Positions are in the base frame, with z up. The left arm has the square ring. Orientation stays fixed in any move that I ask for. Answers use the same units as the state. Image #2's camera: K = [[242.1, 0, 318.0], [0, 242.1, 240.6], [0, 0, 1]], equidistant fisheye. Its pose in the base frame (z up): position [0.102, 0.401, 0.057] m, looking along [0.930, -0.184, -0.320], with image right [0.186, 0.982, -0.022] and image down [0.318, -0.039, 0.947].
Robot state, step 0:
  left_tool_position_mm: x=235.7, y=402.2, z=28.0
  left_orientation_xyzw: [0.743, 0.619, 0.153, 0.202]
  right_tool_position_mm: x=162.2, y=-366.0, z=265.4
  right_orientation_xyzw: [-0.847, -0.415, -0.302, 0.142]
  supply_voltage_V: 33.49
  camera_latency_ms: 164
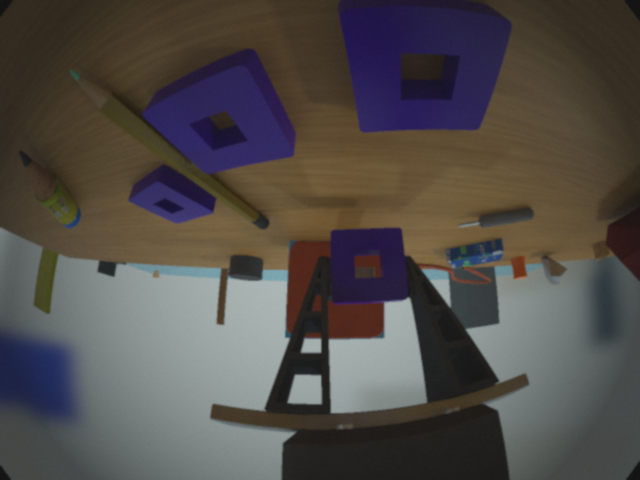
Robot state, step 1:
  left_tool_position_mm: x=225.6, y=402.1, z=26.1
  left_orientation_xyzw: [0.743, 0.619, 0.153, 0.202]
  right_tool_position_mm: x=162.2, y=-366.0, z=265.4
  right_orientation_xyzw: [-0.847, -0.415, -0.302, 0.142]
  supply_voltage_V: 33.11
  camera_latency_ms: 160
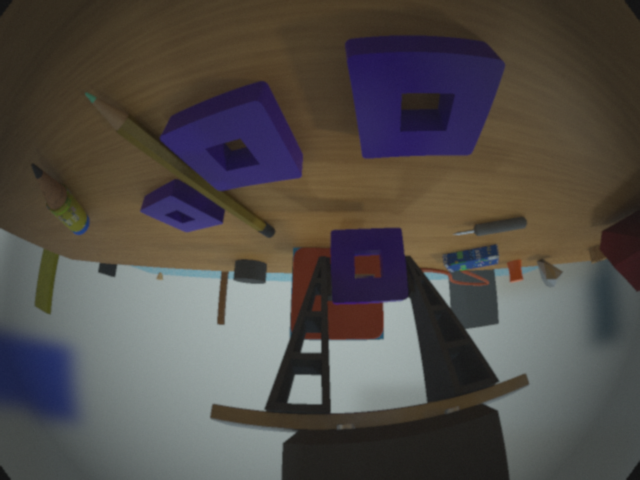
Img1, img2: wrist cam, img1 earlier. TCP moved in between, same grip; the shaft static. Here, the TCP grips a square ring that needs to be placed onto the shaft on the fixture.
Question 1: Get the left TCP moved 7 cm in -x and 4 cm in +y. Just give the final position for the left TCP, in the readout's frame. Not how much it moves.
x=155.6, y=442.1, z=26.1
